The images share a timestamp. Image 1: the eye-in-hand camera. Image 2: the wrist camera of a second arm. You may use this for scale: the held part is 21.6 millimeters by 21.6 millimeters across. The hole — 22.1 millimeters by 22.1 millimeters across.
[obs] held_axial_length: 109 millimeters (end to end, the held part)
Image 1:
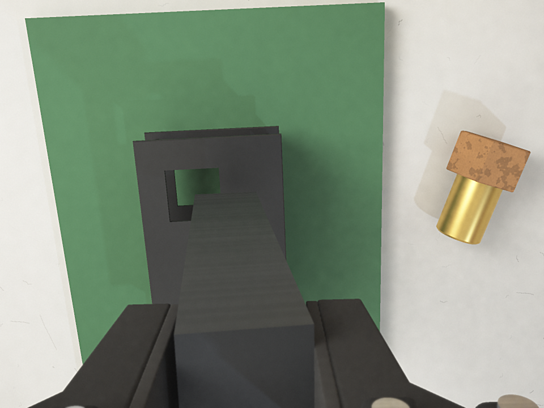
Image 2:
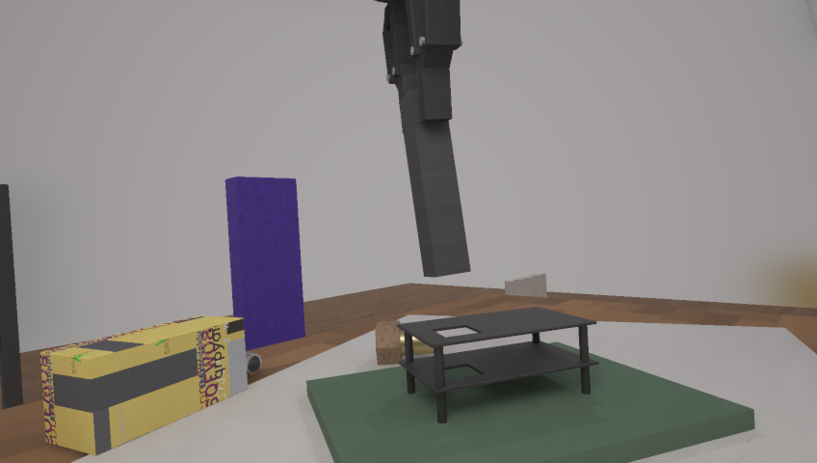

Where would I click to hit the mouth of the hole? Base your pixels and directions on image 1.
x=193, y=195
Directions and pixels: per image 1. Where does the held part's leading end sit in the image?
x=226, y=222
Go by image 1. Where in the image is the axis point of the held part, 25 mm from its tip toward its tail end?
x=229, y=242
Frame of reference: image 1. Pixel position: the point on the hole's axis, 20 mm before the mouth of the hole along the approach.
x=188, y=209
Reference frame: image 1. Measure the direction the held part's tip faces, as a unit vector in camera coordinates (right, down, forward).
[-0.11, -0.21, 0.97]
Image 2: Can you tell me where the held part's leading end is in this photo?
x=446, y=274
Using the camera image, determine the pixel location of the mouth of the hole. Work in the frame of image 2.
x=456, y=330
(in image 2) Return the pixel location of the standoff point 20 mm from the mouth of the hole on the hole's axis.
x=454, y=295
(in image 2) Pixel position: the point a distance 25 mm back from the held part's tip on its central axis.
x=440, y=232
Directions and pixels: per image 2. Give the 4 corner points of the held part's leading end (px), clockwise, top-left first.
x=423, y=276, x=456, y=271, x=471, y=271, x=436, y=277
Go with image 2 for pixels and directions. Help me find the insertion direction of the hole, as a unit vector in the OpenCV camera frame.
[0.06, 1.00, 0.01]
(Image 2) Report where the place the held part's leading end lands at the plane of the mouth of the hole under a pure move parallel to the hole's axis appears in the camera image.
x=449, y=325
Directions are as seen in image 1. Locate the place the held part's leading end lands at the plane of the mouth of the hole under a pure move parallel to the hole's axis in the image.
x=230, y=199
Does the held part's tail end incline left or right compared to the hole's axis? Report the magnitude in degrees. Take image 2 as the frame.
5.2 degrees left
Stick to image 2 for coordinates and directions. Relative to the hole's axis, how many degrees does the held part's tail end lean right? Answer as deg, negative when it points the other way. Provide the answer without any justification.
-5.2
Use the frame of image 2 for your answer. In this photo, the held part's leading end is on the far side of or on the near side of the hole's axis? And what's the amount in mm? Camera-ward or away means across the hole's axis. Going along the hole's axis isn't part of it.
14.8 mm to the far side
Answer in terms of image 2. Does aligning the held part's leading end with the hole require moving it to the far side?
No
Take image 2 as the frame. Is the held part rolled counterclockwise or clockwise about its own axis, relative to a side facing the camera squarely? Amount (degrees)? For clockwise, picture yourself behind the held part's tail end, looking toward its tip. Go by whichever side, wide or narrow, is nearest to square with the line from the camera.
21.3 degrees counterclockwise
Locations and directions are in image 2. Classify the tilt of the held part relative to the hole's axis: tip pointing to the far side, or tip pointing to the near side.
Near side
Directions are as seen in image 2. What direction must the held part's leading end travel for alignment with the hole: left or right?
Right
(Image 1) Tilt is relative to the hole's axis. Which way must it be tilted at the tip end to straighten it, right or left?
right
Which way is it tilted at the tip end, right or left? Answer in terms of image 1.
left
